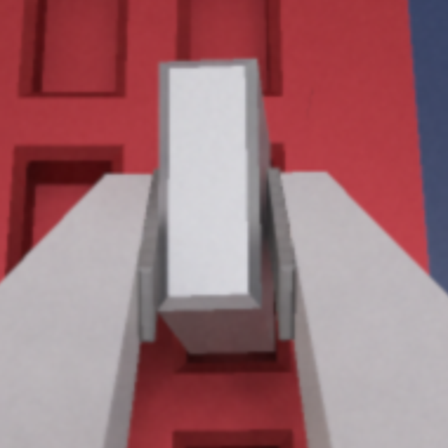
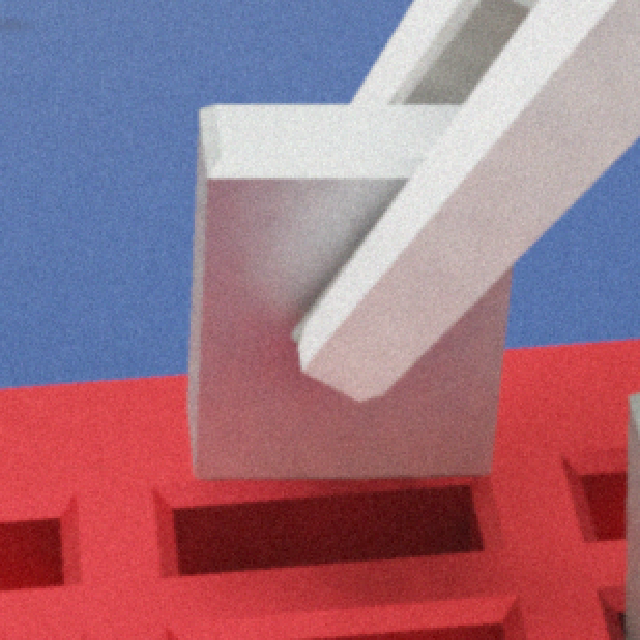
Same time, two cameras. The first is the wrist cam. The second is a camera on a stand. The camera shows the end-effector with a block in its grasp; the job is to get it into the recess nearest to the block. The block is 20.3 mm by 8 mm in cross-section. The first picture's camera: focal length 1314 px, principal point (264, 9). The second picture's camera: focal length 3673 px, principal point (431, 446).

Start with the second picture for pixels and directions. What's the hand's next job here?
Swing the block's back end 5° left and 4° farther from the camera, pivoting on its bottom. Shift the block 0.9 mm left. Then push it straight in.
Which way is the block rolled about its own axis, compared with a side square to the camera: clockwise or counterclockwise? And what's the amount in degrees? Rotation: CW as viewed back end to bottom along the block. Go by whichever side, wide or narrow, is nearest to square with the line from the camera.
counterclockwise, 8°
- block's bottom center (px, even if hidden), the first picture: (231, 247)
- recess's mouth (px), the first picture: (230, 253)
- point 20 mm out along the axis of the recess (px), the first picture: (232, 188)
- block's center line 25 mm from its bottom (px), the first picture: (209, 181)
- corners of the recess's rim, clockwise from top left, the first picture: (187, 155), (272, 154), (277, 359), (185, 360)
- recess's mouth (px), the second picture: (326, 516)
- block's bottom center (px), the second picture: (337, 451)
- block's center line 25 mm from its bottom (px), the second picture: (359, 148)
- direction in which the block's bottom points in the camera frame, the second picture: [-0.07, 0.79, 0.61]
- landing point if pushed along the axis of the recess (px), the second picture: (339, 515)
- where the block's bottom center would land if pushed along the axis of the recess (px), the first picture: (231, 262)
